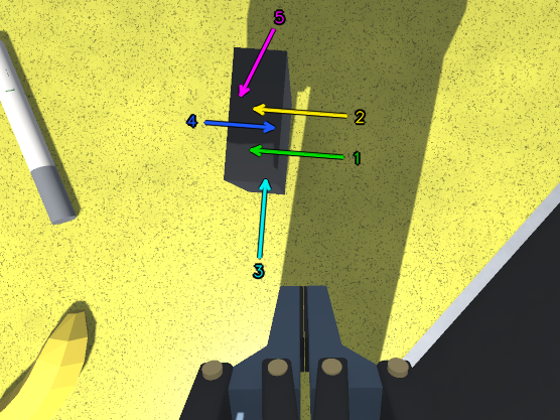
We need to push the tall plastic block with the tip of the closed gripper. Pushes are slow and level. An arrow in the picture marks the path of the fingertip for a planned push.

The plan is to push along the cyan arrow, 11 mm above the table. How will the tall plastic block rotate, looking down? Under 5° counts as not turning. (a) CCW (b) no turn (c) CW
b

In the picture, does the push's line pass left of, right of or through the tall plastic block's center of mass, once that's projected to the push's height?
Through it

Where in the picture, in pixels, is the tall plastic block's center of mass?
(264, 135)

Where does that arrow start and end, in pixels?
From (259, 257) to (265, 180)
